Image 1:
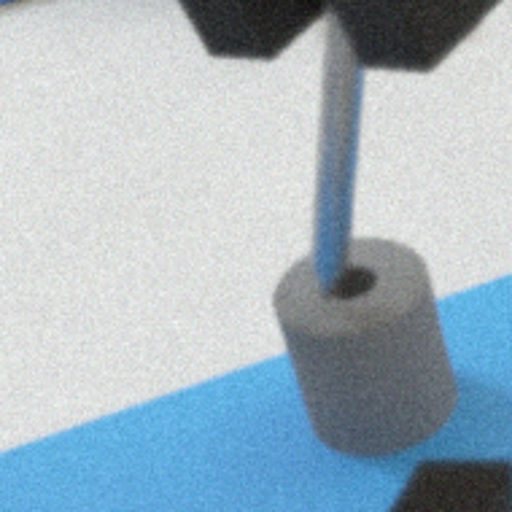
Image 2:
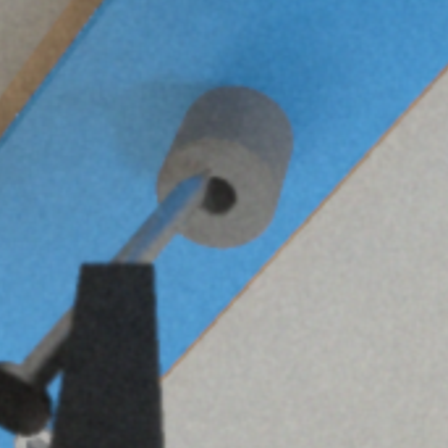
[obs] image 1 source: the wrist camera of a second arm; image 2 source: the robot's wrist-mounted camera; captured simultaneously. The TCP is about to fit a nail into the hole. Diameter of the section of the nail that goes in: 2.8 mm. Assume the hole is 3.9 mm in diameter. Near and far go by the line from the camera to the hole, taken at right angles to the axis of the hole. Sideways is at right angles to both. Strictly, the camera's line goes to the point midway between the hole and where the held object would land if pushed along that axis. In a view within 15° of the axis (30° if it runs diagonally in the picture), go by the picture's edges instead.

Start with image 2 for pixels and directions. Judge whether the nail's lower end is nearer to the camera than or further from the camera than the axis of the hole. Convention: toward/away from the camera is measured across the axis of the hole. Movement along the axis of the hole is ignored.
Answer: Nearer

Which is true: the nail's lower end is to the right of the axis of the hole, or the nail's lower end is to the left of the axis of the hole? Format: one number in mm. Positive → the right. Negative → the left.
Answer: -1.4

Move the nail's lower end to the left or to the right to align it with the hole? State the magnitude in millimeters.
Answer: 1.4 mm right

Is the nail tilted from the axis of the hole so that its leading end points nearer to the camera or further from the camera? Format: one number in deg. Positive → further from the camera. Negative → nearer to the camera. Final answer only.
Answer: -10.4

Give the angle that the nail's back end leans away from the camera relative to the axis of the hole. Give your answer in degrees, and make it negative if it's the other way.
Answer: 10.4

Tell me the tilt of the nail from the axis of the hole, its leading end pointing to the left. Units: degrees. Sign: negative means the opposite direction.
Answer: -12.5

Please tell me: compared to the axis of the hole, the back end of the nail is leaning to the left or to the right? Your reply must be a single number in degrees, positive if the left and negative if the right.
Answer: 12.5
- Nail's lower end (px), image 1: (326, 299)
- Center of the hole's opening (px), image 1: (349, 281)
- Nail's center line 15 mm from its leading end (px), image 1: (338, 141)
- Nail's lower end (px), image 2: (209, 170)
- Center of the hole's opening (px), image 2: (215, 196)
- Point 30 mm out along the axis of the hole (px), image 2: (148, 380)
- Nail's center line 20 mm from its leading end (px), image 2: (105, 292)
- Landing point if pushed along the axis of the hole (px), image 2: (210, 166)
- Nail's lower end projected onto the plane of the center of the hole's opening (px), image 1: (328, 307)

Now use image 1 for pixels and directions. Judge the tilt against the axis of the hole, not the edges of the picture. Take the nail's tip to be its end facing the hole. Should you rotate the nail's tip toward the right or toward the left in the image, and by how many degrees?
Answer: Toward the right, 14.4°

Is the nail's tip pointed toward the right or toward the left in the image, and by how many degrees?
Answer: Toward the left, 14.4°

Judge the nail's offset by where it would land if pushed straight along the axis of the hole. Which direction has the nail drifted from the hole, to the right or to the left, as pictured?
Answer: It has drifted to the left.

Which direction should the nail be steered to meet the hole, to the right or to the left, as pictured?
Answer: It should be steered to the right.
